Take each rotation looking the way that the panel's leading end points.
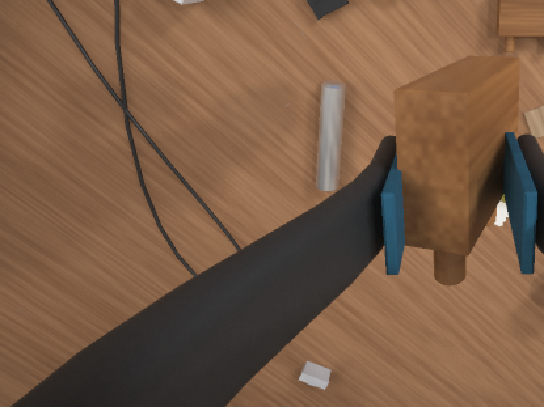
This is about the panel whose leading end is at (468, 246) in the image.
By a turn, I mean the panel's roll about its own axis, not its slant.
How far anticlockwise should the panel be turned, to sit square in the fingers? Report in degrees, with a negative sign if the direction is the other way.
18
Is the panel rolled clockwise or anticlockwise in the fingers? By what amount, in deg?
18° clockwise
